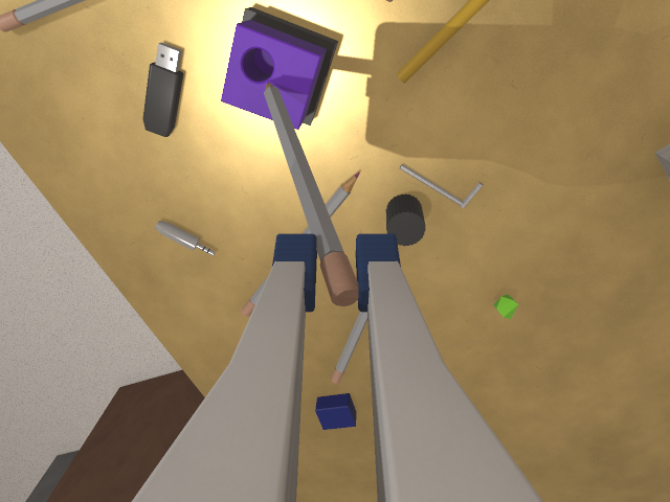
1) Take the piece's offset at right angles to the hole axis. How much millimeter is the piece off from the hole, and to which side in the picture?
5 mm to the right
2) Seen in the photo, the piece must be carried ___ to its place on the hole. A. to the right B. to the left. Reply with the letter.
B
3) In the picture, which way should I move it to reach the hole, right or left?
left
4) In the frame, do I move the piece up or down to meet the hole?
up
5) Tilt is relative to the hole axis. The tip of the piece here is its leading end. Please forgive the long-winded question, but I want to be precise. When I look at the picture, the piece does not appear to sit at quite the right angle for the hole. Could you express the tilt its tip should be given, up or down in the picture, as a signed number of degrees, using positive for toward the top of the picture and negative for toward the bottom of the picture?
-11°
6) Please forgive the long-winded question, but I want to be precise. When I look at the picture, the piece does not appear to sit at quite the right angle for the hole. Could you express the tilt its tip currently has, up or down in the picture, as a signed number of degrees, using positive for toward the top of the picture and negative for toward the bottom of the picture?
+11°
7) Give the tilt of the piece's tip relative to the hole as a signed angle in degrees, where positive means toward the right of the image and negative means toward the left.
-19°
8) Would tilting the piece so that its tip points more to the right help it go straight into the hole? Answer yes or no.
yes
